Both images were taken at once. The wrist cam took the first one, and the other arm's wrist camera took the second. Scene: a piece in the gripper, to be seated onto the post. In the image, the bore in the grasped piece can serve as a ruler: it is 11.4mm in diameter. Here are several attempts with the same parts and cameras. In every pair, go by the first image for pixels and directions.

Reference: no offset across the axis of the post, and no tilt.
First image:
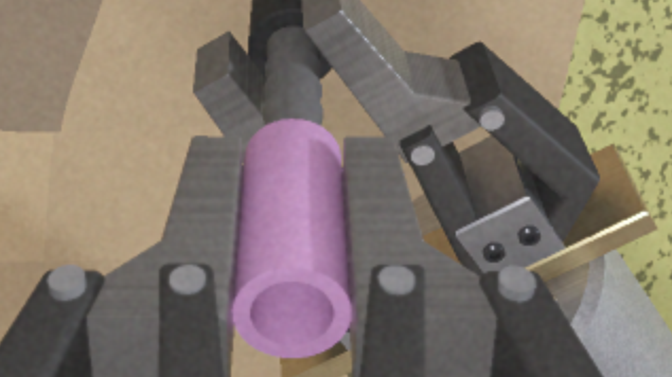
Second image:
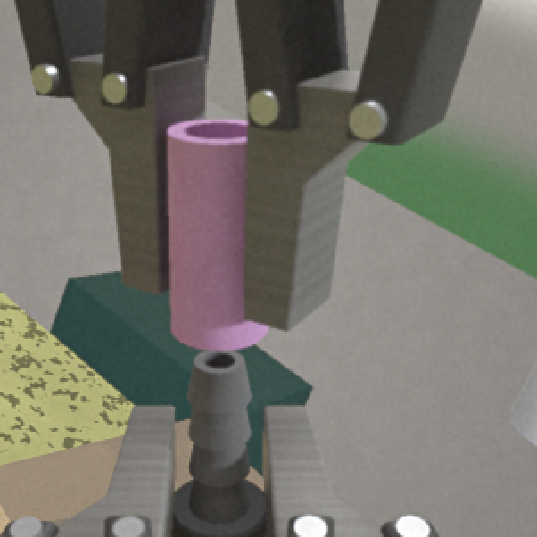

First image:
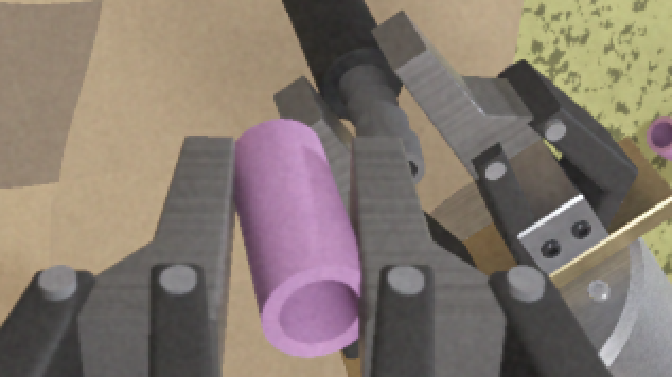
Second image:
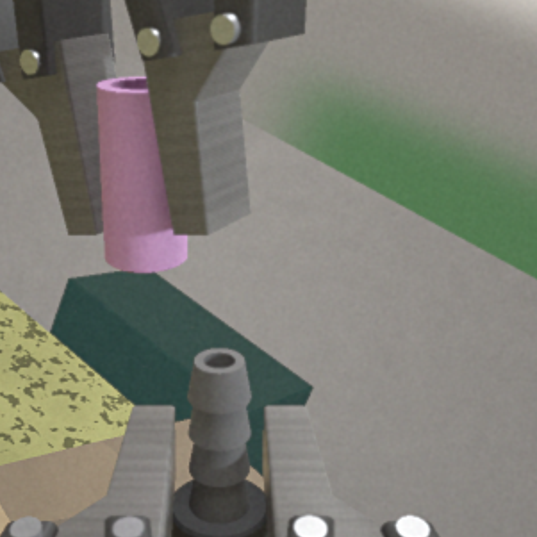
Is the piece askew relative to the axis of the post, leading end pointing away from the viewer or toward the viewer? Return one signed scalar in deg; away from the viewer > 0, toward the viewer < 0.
0
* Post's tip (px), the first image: [403, 172]

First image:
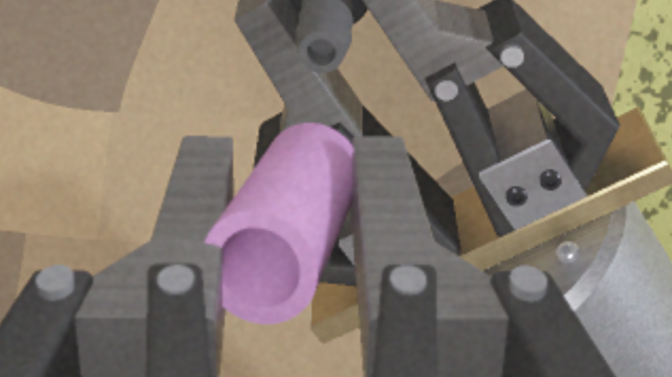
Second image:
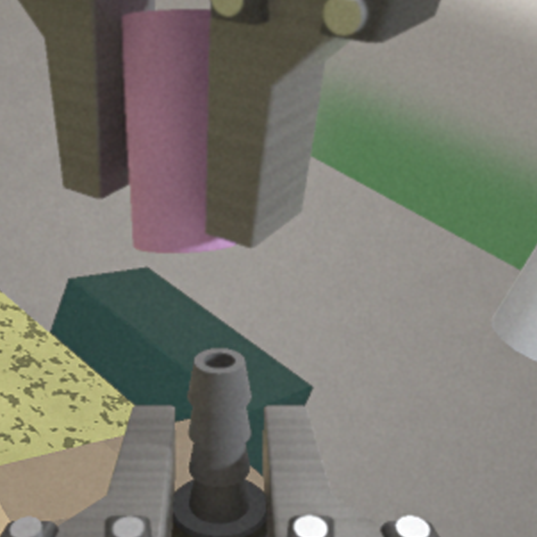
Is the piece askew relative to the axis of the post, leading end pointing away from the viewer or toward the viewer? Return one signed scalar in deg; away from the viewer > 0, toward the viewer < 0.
+8
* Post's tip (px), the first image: [321, 52]
